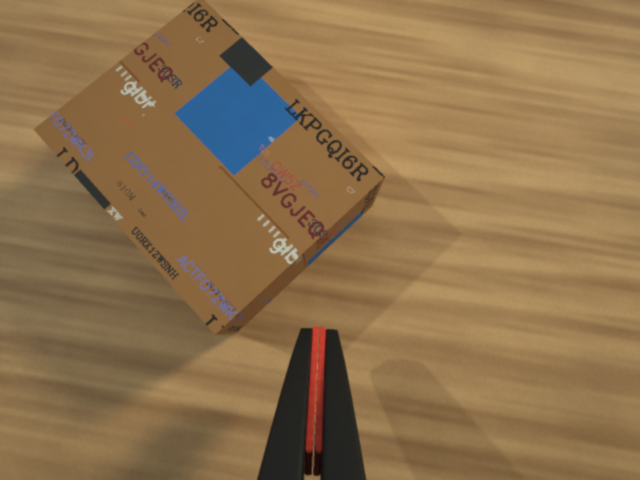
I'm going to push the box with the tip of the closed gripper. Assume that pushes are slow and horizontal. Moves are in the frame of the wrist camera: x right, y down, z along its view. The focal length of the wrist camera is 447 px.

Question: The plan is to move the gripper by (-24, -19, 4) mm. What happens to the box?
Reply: It slides, and turns clockwise by about 10° (seen from above).

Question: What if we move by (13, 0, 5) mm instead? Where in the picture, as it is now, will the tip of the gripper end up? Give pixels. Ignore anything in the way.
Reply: (368, 334)
